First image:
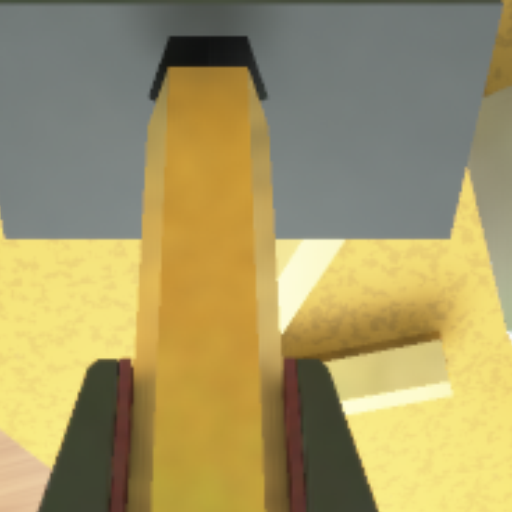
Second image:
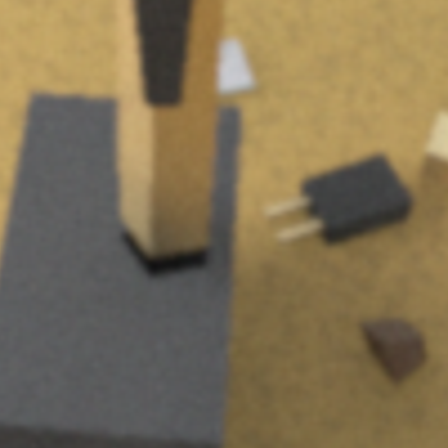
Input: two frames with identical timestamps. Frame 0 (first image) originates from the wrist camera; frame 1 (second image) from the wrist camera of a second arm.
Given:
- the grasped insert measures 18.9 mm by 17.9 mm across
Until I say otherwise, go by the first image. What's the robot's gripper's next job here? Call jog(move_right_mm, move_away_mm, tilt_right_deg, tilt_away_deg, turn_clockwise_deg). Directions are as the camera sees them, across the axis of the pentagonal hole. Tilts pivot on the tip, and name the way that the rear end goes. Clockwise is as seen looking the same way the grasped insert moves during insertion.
jog(0.0, 0.0, 0, 0, 0)
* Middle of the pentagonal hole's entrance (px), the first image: (208, 81)
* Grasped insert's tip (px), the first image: (208, 110)
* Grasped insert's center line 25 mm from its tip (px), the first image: (208, 221)
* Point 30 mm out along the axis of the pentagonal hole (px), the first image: (208, 208)
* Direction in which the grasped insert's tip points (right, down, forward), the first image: [0.00, -0.76, 0.65]
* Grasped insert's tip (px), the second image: (169, 218)
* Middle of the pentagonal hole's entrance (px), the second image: (168, 239)
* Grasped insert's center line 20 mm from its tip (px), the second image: (171, 158)
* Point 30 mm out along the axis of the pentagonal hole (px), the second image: (171, 150)
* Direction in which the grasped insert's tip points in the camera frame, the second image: [-0.01, 0.63, 0.77]
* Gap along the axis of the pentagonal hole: 7.6 mm
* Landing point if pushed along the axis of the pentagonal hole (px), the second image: (168, 239)
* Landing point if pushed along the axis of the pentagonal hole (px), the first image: (208, 81)
